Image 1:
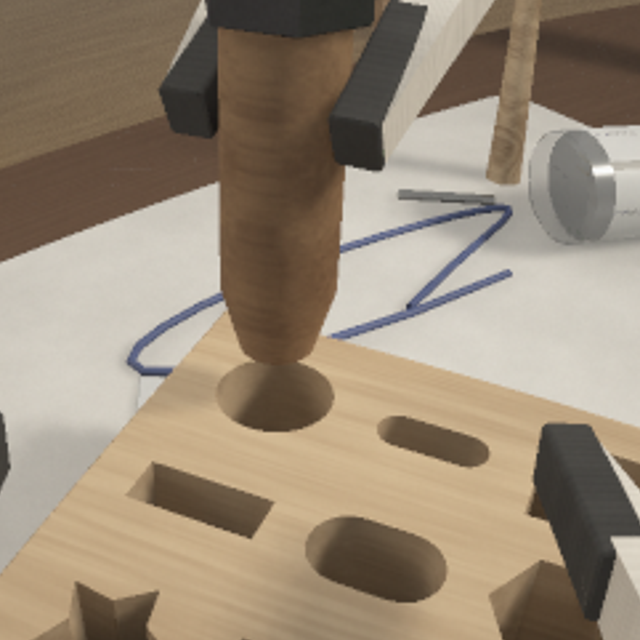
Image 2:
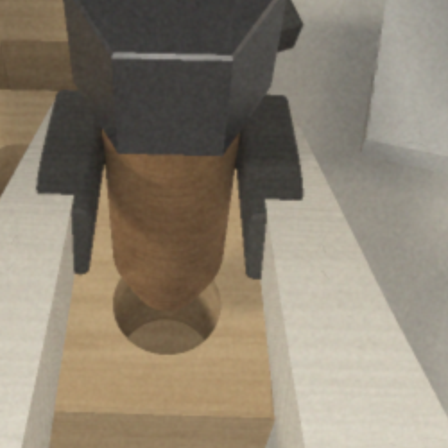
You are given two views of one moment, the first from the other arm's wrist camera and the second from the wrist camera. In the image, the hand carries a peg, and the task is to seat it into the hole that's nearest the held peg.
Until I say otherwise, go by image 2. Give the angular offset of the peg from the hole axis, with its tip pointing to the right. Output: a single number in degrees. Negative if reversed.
0
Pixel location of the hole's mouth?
[166, 303]
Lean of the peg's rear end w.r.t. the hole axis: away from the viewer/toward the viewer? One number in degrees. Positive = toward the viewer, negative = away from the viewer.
0
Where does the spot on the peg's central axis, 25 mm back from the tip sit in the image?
[168, 227]
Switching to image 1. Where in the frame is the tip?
[276, 342]
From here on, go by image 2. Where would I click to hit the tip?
[167, 278]
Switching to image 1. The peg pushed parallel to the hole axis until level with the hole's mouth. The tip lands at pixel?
[275, 393]
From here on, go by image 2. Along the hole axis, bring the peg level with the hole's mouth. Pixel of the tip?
[166, 303]
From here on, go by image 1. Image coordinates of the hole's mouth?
[275, 393]
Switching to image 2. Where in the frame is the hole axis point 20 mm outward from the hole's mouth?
[167, 266]
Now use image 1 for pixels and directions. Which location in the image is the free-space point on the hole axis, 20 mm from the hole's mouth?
[277, 320]
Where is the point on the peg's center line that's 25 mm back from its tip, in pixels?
[279, 243]
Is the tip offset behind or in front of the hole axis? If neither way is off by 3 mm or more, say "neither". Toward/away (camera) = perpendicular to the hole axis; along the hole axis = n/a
neither
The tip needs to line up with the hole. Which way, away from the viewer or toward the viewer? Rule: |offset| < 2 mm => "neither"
neither
